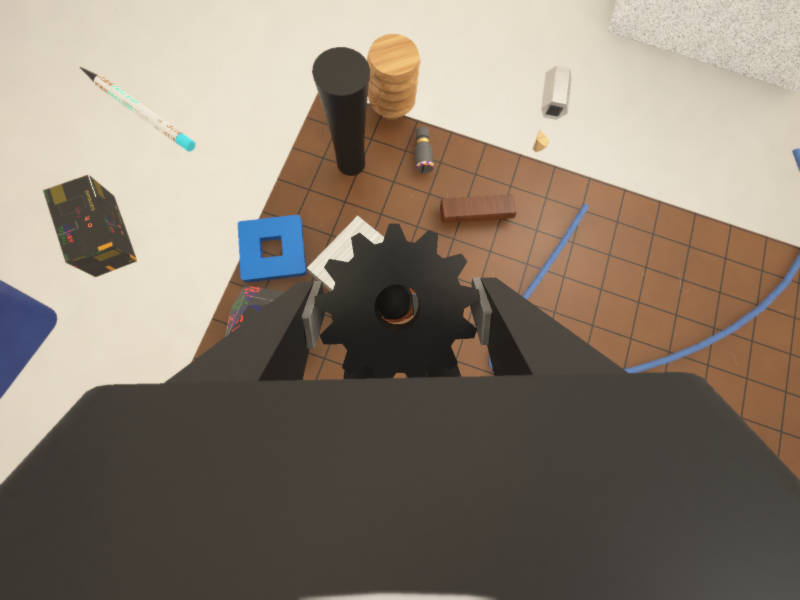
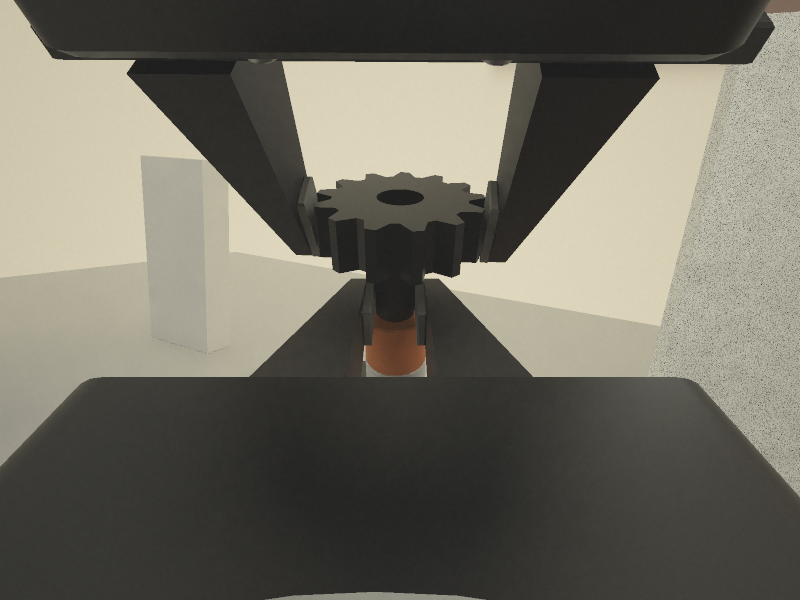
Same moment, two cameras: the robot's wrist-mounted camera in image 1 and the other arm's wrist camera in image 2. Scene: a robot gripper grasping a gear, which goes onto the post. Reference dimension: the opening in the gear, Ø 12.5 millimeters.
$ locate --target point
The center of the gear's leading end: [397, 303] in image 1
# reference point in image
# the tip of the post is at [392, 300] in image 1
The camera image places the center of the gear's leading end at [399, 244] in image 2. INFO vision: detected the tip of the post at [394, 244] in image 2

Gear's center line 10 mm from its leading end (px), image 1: [397, 306]
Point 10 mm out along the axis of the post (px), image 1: [391, 303]
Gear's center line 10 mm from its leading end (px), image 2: [400, 210]
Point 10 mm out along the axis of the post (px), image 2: [394, 210]
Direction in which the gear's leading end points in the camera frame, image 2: [-0.01, 0.83, 0.55]
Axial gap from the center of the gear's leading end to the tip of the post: 0.4 mm
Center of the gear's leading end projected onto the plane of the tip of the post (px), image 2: [399, 246]
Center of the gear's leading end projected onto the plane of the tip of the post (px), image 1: [397, 303]

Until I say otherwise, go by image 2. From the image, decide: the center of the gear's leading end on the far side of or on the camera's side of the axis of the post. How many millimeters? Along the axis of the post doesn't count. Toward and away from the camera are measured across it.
Camera's side, 1.2 mm

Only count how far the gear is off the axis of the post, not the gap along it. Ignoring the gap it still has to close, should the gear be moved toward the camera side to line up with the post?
No

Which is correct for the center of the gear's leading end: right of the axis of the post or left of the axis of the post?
Right

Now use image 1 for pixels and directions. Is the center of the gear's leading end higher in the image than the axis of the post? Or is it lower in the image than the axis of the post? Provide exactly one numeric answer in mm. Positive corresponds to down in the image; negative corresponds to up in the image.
1.0

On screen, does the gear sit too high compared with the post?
No

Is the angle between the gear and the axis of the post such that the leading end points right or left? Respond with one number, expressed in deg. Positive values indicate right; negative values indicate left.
-0.5
